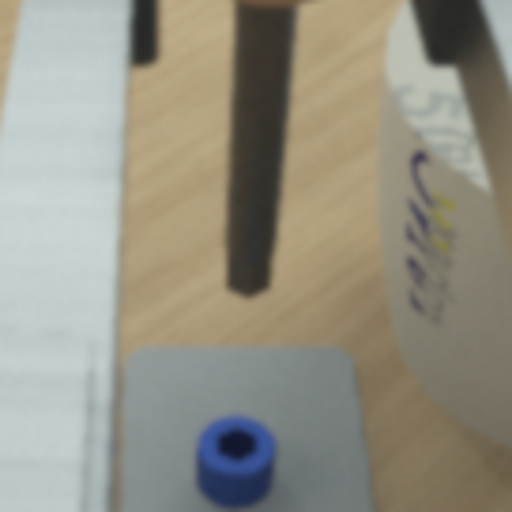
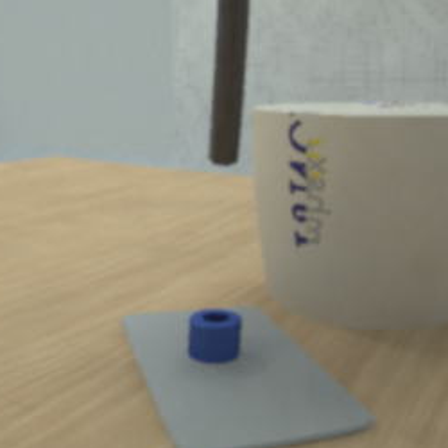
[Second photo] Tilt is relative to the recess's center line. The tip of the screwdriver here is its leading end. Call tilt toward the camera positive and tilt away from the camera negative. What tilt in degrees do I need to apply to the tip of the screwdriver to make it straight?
+13°

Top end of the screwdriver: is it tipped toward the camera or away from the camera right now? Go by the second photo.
toward

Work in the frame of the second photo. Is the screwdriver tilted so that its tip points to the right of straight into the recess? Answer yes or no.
no

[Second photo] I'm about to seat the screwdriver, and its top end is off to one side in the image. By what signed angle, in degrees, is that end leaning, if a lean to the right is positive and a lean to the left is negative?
3°
